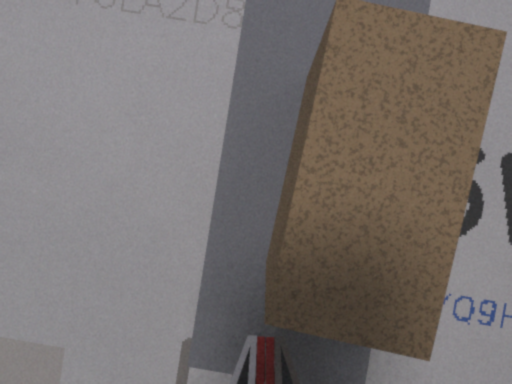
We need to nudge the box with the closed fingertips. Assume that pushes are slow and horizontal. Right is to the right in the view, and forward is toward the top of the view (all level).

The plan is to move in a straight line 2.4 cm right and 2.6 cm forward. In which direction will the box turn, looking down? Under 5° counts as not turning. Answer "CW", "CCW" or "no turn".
CCW

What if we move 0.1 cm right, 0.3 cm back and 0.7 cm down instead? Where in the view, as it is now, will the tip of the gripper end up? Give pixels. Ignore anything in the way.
[269, 353]
